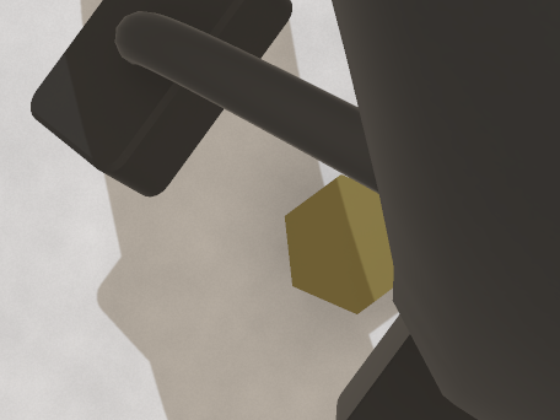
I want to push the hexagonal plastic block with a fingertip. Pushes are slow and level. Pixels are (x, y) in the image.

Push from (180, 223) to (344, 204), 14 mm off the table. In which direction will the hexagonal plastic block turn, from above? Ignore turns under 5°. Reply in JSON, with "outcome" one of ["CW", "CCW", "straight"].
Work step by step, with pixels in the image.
In the image, it goes mostly right.
The center of mass is at (348, 244).
The push's line passes above the center of mass.
Pushing right, above the center of mass, turns it clockwise.
Answer: {"outcome": "CW"}
